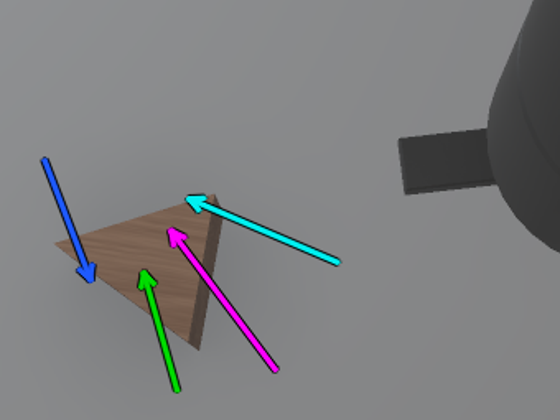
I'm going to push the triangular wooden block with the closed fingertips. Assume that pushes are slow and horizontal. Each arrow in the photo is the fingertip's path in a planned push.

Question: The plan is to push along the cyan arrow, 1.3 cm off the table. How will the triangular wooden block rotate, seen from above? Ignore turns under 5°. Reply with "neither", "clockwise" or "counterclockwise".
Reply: counterclockwise
